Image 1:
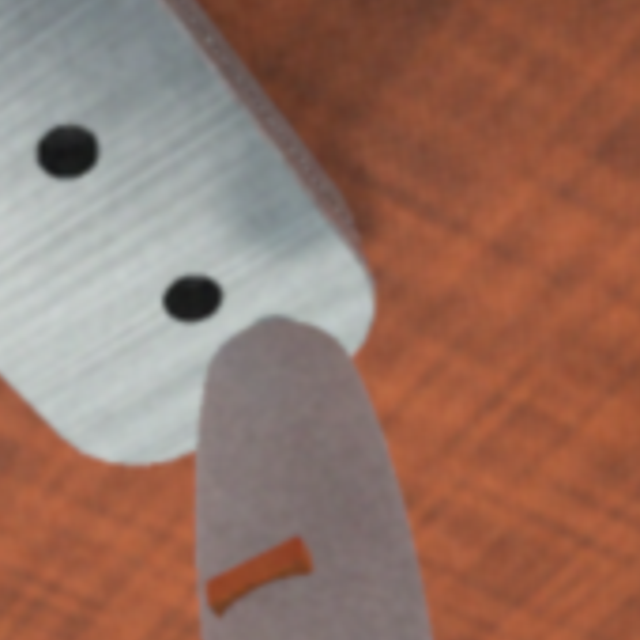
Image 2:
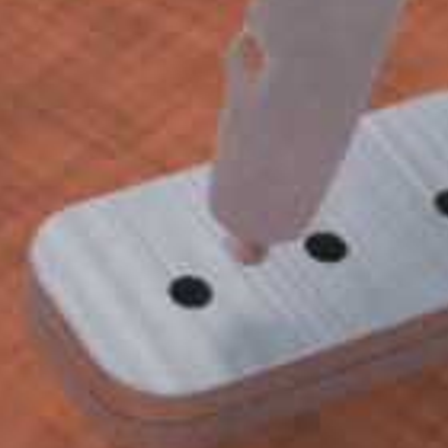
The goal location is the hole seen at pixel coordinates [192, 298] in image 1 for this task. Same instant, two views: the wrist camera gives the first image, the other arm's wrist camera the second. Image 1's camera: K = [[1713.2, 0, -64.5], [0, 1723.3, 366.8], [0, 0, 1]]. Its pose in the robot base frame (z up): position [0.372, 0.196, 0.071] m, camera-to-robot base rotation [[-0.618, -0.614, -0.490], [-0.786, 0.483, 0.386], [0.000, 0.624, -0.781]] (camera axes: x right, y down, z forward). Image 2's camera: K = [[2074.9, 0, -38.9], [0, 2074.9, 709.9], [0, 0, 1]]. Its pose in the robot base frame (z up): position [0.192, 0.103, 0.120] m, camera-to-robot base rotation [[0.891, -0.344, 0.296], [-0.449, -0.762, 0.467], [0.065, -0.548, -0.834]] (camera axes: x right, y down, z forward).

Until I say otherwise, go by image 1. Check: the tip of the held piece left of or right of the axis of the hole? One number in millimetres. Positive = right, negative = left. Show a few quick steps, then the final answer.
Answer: Leading end at (273, 340), hole at (192, 298)
Gap along the axis ≈ 11.2 mm
Pushed straight in, it lands at (251, 252)
Its miss has a component of 67.3 px right
Scale that way ≈ 12.78 px/mm
Offset = 67.3 / 12.78 = 5.3 mm
Answer: 5.3

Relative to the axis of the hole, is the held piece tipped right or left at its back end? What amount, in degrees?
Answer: Left, 4 deg

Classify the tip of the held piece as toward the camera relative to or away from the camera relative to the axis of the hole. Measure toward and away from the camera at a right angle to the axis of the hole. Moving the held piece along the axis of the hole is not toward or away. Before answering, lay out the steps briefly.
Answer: Image 1: leading end at (273, 340), hole at (192, 298)
Image 2: leading end at (245, 250), hole at (190, 292)
Let g be the gap along the axis, d the offset away from image 1's camera, and s the offset to the right in image 1
s ≈ 5.3 mm
In image 1 it looks 4.1 mm out along the axis: 0.6 g + 0.8 d - 0.02 s = 4.1
In image 2 it looks 5.1 mm out along the axis: 0.72 g - 0.2 d - 0.67 s = 5.1
Solving: g = 11.2 mm, d = -3.1 mm
Answer: Toward
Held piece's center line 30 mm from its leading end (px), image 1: (313, 623)
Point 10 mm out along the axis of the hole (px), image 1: (208, 377)
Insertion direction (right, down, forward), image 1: [0.00, -0.62, 0.78]
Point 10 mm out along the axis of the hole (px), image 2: (205, 222)
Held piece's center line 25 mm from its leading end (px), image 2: (313, 40)
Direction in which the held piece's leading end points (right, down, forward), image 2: [-0.14, 0.60, 0.79]
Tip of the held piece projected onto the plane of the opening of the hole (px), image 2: (226, 327)

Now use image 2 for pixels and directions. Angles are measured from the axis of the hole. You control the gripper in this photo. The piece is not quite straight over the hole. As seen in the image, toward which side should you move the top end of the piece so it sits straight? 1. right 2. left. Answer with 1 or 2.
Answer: 2

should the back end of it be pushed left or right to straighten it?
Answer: left
